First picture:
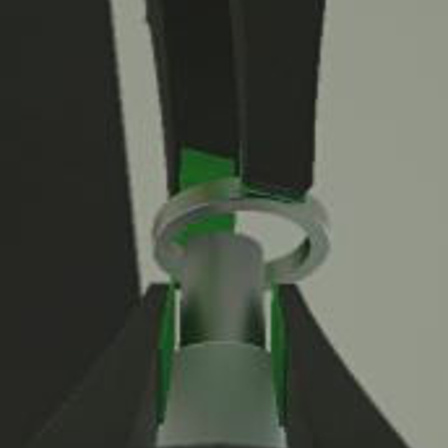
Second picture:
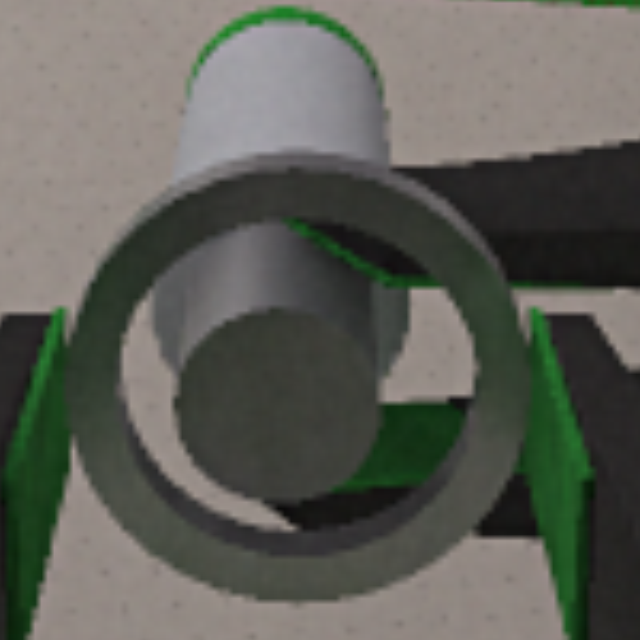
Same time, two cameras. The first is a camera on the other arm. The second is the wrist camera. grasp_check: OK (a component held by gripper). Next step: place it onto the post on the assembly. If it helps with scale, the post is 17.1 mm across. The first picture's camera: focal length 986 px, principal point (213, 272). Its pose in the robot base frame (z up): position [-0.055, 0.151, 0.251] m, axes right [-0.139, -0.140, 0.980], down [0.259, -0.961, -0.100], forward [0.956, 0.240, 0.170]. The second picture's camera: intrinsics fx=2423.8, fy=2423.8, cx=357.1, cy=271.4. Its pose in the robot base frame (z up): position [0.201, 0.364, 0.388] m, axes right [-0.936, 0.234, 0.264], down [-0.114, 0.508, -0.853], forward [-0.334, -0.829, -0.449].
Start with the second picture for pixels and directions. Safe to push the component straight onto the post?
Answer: Yes. It's lined up and straight, so push it straight on.
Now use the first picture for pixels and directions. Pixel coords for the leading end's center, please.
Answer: (241, 250)
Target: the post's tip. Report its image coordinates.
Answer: (222, 253)
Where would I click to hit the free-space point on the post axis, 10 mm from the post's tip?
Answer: (222, 213)
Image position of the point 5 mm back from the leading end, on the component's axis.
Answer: (240, 230)
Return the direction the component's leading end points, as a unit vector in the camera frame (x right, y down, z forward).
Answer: [0.02, 0.86, -0.52]
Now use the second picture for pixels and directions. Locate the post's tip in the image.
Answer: (278, 407)
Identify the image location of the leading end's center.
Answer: (298, 369)
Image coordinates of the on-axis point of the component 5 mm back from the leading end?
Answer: (297, 391)
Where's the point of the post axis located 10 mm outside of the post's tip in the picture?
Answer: (276, 452)
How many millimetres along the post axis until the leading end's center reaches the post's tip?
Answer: 1 mm
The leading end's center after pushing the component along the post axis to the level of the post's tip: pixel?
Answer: (298, 366)
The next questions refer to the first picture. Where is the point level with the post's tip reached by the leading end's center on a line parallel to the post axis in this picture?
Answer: (241, 253)
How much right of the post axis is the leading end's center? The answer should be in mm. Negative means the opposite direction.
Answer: 4
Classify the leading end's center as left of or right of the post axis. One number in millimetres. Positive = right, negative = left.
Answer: 4
